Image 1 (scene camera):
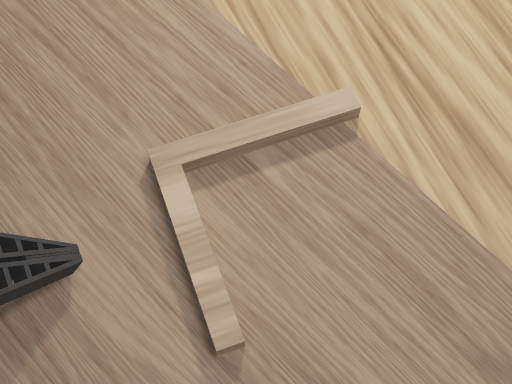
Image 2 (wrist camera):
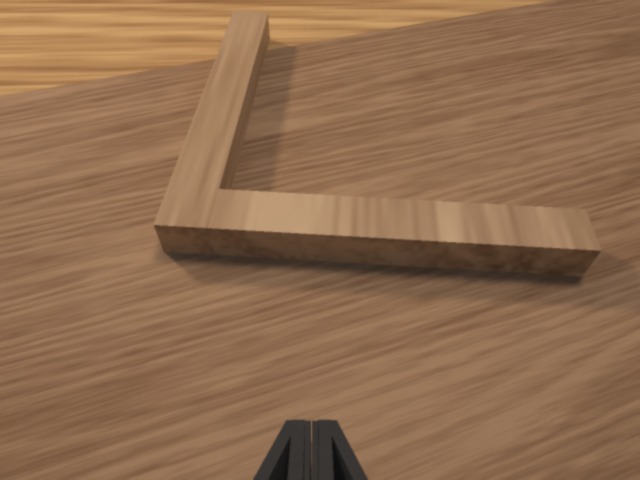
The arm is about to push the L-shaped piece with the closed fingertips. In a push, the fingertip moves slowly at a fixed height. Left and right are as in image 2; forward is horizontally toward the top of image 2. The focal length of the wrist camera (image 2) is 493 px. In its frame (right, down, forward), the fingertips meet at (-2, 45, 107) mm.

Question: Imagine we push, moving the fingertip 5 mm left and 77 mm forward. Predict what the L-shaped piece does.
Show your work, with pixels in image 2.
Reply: The push goes from (311, 448) to (297, 194).
In image 2, it goes mostly up.
The center of mass is at (295, 158).
The push's line passes through the center of mass.
Pushing up, through the center of mass, slides it with almost no turn.
Answer: It slides along with almost no turn.

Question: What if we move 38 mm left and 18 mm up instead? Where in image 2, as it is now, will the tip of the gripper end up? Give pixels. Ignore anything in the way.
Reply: (110, 418)
